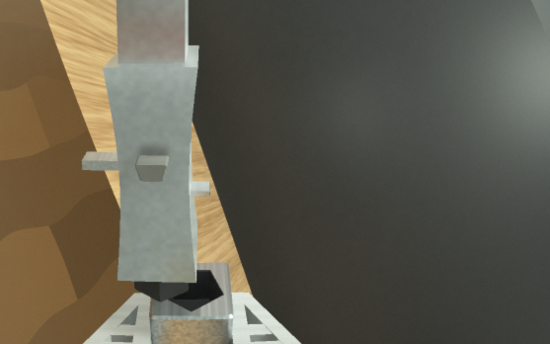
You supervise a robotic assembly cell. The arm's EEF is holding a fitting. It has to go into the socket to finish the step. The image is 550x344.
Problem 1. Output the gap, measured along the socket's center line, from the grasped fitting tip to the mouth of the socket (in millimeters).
1 mm
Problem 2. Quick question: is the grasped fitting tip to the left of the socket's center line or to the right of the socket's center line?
Left
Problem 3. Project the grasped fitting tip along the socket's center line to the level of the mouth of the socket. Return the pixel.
(162, 288)
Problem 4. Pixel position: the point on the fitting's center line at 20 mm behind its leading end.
(158, 169)
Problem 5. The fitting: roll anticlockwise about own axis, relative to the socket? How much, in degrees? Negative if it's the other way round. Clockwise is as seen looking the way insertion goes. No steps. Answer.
-1
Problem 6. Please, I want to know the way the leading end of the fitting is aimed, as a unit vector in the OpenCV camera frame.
[0.00, 0.94, 0.35]
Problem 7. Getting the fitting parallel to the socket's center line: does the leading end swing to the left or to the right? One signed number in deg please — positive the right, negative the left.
+1
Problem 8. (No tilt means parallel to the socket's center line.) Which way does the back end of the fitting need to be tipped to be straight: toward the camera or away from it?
The back end needs to be tipped toward the camera.
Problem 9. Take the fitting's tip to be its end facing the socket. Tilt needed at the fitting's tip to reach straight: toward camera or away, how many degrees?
Away, 6°
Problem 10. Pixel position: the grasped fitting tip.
(162, 285)
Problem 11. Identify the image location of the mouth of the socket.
(191, 287)
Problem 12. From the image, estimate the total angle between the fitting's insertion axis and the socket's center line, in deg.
6 degrees
